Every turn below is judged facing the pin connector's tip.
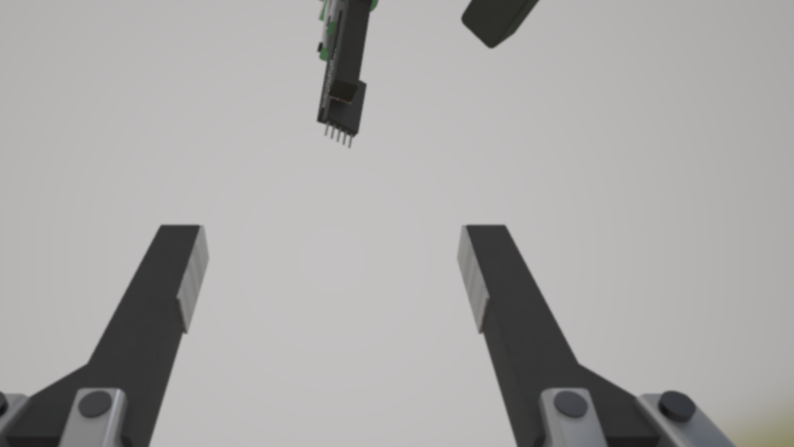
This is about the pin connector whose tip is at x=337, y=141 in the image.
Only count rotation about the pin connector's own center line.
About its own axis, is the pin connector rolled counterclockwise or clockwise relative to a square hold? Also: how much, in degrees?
Clockwise, 13.8 degrees

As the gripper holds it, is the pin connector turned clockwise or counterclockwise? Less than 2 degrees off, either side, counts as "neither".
Clockwise
